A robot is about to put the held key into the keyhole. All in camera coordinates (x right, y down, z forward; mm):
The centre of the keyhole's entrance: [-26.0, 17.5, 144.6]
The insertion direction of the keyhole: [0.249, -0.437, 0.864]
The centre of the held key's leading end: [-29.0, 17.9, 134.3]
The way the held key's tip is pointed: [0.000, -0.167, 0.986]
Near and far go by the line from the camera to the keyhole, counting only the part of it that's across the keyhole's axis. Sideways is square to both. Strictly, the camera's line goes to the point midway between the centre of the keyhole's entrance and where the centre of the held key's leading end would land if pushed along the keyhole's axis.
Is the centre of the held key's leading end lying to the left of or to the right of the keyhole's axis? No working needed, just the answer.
left
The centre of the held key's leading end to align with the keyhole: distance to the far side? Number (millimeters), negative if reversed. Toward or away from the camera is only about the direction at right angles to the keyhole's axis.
3
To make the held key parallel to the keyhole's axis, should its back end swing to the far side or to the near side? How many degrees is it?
22.2° to the far side
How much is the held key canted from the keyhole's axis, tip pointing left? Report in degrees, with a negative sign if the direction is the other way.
1.4
